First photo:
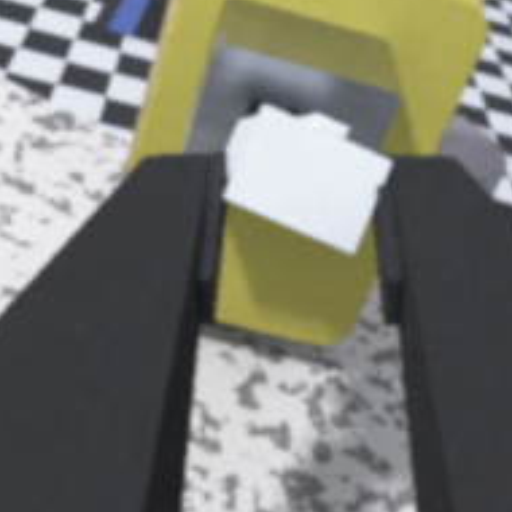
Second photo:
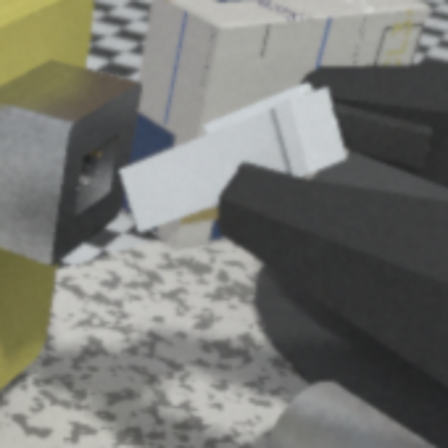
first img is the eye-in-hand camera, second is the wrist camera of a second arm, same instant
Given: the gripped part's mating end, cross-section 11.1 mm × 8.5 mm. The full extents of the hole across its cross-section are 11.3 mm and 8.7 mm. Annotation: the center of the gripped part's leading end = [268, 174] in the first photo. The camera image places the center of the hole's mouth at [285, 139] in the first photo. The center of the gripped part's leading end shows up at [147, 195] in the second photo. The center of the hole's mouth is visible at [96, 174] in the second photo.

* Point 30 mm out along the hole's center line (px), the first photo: [281, 306]
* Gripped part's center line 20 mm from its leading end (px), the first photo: [299, 178]
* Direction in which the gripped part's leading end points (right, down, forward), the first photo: [-0.15, 0.05, 0.99]
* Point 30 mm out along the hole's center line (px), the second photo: [300, 234]
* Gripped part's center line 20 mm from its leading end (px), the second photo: [282, 143]
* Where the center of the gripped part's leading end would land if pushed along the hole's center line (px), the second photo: [90, 178]
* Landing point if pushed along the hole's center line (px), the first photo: [270, 134]

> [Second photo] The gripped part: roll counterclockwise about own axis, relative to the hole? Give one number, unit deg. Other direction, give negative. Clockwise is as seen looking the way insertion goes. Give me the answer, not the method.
-9

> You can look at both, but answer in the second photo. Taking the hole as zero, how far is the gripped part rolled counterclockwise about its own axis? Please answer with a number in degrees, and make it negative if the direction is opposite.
-9

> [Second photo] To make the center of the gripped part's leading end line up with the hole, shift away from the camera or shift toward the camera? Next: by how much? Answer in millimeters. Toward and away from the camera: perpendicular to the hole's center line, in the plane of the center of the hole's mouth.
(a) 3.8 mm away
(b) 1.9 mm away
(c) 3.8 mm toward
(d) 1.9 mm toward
b

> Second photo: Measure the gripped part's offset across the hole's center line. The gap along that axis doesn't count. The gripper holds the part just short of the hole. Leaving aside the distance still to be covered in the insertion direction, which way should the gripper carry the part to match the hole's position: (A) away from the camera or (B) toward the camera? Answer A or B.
A

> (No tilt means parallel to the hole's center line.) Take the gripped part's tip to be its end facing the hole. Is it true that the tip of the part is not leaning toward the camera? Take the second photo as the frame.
Yes

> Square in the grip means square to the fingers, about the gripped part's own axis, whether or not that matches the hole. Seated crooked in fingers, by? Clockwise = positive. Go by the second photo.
+23°
